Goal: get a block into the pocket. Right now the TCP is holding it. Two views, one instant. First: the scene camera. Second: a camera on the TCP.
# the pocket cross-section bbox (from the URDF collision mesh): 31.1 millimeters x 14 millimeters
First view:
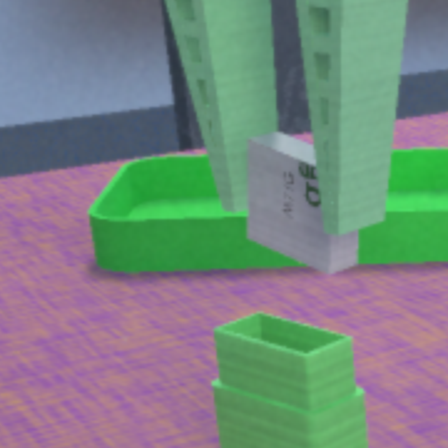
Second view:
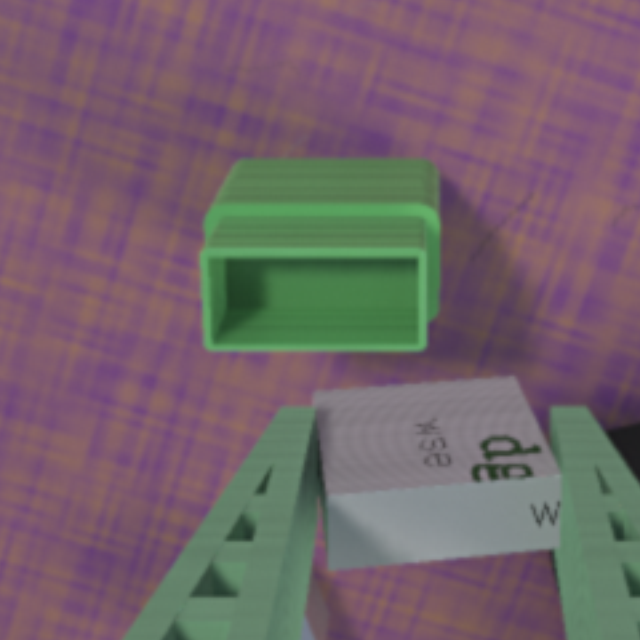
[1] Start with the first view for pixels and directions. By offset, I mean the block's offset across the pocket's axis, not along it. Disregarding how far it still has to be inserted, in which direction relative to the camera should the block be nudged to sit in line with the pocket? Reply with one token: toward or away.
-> away
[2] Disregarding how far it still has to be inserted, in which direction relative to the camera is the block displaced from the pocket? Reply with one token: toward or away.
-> toward
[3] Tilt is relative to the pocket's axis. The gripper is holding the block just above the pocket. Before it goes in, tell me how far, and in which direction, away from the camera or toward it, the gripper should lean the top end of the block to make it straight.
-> 6.8 degrees, away from the camera
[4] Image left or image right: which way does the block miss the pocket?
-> Image right
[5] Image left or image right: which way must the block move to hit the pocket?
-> Image left
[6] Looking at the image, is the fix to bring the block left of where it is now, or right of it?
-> The fix is to bring it left.
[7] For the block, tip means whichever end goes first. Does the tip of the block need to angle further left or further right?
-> Further right
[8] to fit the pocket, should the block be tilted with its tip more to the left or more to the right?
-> right
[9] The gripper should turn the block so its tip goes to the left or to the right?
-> So the tip goes to the right.
